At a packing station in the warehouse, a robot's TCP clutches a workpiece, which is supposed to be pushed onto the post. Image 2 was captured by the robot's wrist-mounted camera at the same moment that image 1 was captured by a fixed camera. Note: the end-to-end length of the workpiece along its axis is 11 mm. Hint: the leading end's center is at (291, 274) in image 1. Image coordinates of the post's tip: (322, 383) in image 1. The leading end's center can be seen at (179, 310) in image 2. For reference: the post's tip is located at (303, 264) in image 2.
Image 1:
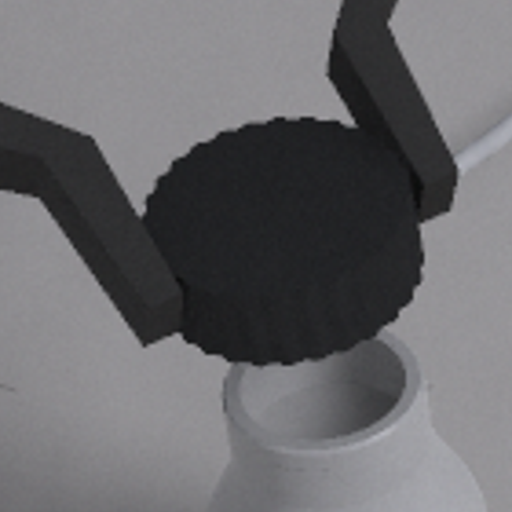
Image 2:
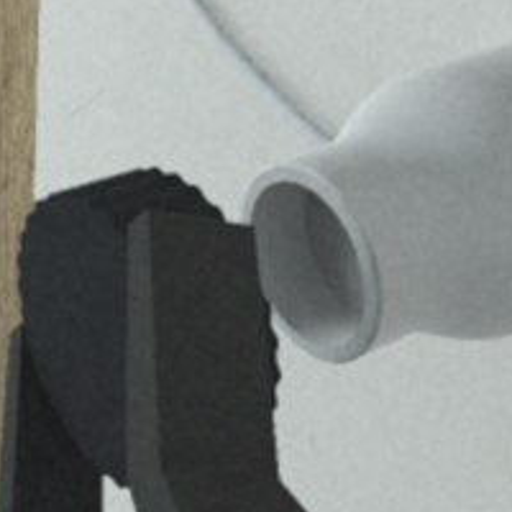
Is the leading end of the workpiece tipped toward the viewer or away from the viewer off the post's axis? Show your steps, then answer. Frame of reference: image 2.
If it were straight, the workpiece would be seen about 62° from end-on
It's seen about 59° from end-on
Its tail end leans 62 - 59 = 3° toward the viewer, so its leading end points away from the viewer
Final answer: away

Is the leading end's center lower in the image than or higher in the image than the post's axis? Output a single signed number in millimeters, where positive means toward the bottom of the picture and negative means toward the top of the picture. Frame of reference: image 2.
-0.3

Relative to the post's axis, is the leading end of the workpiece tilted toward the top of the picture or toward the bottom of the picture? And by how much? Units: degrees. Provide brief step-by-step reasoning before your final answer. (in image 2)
Leading end at (179, 310)
10 mm back along its center line: (103, 340)
If it were straight, that would be at (101, 342)
The difference has a component of 0.7 px toward the top of the picture
At about 9.67 px/mm, that's 0.7 / 9.67 = 0.1 mm
Its tail end leans asin(0.1 / 10) = 1° that way, so its leading end points toward the bottom of the picture
Final answer: down, 1 degree

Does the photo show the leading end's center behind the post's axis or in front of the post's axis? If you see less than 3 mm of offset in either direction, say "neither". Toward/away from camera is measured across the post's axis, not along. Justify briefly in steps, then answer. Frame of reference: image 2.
Image 2: leading end at (179, 310), post at (303, 264)
Image 1: leading end at (291, 274), post at (322, 383)
Let g be the gap along the axis, d the offset away from image 2's camera, and s the offset downward in image 2
s ≈ -0.3 mm
In image 2 it looks 14.4 mm out along the axis: 0.82 g + 0.58 d = 14.4
In image 1 it looks -1.7 mm across the axis (right is positive): 0.96 d - 0.28 s = -1.7
Solving: g = 18.9 mm, d = -1.9 mm
Final answer: neither

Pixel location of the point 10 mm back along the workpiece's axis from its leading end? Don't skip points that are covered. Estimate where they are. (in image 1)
(277, 213)

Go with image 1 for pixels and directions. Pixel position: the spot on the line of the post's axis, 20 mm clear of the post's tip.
(304, 261)

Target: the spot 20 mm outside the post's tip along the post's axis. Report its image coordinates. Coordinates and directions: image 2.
(165, 319)

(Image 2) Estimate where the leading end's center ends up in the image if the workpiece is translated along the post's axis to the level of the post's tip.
(310, 258)

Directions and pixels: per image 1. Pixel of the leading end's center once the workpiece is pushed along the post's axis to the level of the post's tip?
(309, 390)

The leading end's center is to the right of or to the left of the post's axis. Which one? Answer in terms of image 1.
left
